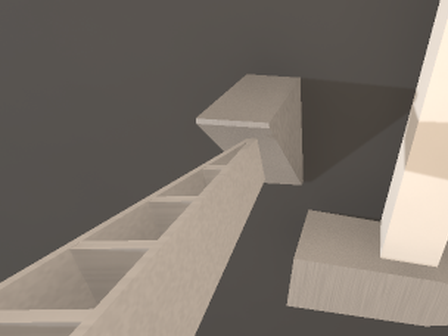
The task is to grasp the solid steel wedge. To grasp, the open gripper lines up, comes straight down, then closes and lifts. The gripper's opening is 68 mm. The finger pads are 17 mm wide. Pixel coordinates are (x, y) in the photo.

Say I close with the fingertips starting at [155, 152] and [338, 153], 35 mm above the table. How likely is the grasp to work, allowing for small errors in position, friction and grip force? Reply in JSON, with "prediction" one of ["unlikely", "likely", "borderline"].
{"prediction": "borderline"}
